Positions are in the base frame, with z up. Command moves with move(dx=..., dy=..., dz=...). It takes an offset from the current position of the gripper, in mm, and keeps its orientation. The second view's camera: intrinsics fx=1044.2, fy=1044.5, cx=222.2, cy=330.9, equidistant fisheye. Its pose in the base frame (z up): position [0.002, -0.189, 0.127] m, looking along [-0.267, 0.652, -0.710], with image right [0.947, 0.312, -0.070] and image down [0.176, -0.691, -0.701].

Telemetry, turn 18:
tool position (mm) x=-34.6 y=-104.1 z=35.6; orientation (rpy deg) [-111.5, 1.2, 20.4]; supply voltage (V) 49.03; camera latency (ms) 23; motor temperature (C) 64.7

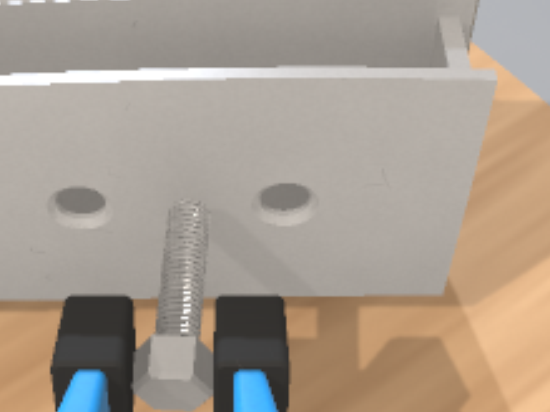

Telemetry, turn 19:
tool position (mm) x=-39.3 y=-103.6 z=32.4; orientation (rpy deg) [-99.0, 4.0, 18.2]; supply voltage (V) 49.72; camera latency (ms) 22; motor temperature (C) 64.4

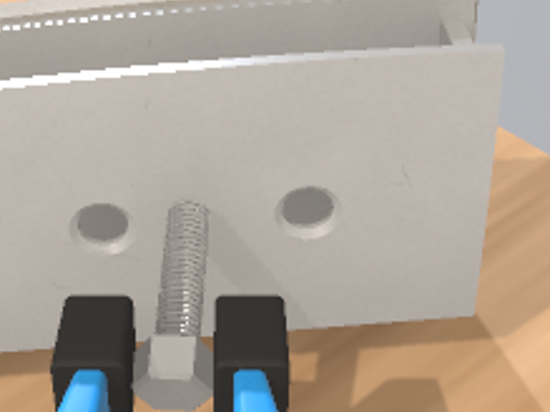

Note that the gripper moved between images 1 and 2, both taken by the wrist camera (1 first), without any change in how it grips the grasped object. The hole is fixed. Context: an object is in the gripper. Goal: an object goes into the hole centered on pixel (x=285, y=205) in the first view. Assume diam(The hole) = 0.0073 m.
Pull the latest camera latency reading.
22 ms
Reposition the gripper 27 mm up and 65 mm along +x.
move(dx=65.0, dy=0.0, dz=27.0)
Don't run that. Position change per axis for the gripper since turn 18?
x=-4.7 y=0.5 z=-3.2
